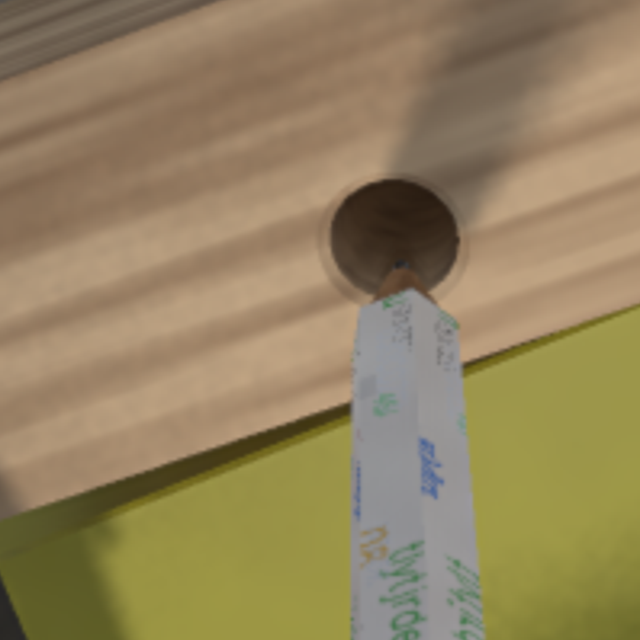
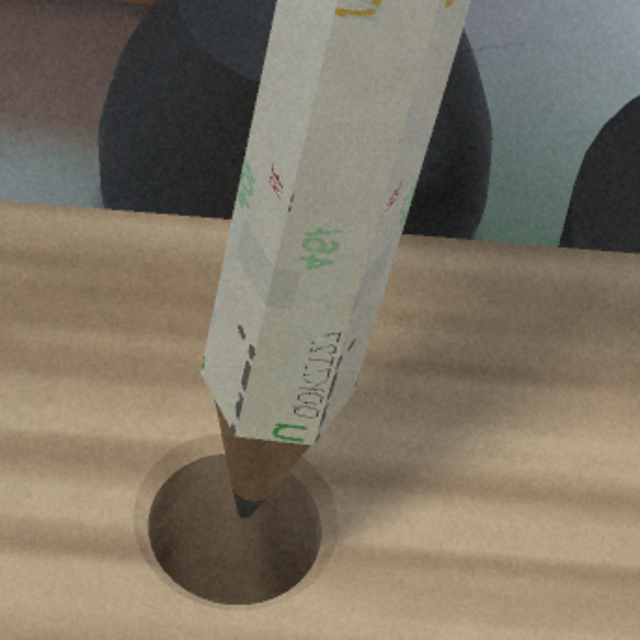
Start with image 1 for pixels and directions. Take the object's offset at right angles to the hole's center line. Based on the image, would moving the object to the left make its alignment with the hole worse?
No

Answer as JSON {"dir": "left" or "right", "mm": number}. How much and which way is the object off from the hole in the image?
{"dir": "right", "mm": 1.0}

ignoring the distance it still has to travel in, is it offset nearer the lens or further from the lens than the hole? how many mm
further from the lens, 0.7 mm

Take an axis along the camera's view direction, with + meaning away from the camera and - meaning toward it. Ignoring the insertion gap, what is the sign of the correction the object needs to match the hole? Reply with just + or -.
-

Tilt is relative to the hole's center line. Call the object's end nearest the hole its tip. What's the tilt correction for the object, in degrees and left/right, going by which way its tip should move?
5° right

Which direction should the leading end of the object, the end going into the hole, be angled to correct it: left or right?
right
